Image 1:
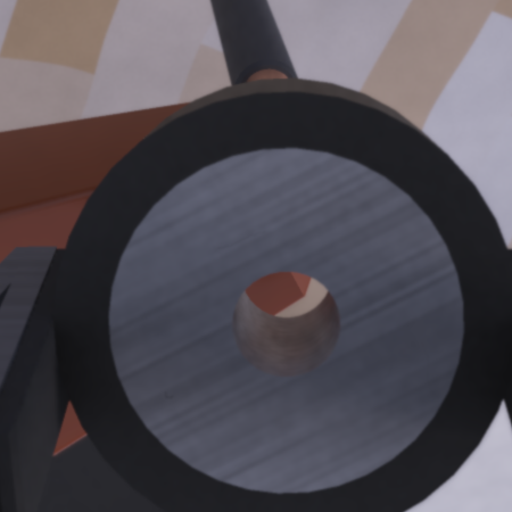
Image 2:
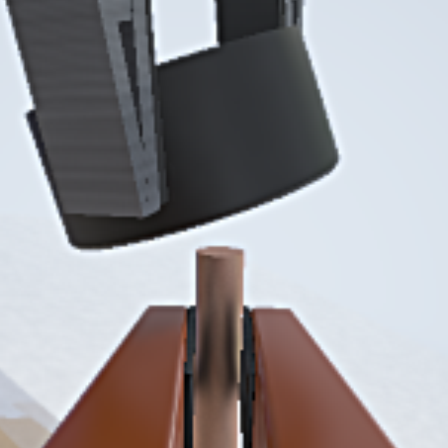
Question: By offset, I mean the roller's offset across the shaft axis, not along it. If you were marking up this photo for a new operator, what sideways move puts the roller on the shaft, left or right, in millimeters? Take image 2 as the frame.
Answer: Right, 2.4 mm
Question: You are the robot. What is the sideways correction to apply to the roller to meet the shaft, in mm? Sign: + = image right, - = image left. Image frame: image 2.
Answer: +2.4 mm
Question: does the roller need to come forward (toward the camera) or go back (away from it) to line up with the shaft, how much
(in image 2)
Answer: back, 3.7 mm
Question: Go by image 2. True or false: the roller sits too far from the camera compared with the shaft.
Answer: False
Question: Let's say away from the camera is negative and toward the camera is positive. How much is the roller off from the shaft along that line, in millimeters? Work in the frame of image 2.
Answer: +3.7 mm
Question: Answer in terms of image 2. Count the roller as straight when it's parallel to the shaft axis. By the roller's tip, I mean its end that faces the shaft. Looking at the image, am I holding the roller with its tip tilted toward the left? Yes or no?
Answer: No
